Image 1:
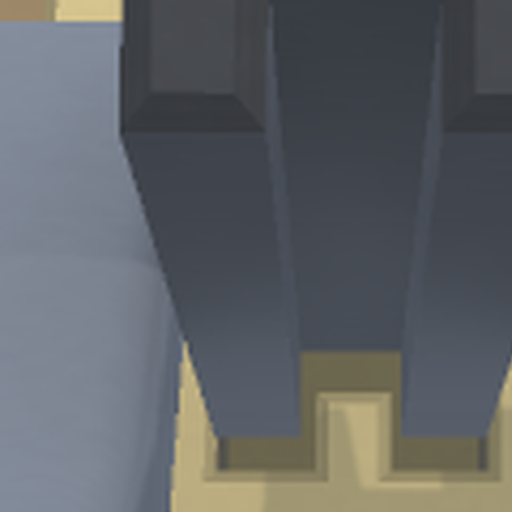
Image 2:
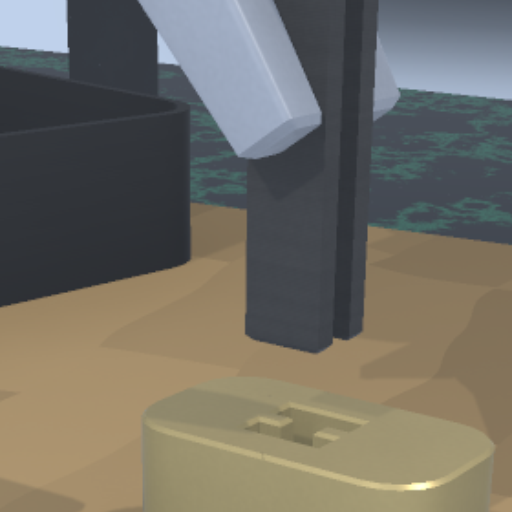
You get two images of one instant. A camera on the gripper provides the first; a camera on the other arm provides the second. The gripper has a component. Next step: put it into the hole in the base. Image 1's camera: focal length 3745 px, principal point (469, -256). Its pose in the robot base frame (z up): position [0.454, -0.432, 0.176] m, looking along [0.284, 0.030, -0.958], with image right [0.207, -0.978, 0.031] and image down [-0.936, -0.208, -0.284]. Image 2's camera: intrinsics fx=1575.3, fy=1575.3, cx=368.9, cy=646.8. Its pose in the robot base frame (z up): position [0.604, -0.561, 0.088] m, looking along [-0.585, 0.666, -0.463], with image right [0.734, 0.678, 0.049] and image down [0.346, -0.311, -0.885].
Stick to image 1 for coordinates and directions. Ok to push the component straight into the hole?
Yes. It's lined up and straight, so guide it straight in.
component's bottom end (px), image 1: (351, 303)
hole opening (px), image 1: (353, 333)
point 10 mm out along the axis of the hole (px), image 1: (353, 298)
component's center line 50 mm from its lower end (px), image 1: (354, 24)
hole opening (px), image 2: (303, 424)
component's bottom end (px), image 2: (304, 338)
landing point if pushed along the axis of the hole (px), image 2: (301, 423)
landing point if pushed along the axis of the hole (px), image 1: (351, 340)
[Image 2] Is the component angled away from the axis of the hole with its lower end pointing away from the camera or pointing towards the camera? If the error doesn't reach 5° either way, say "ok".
ok
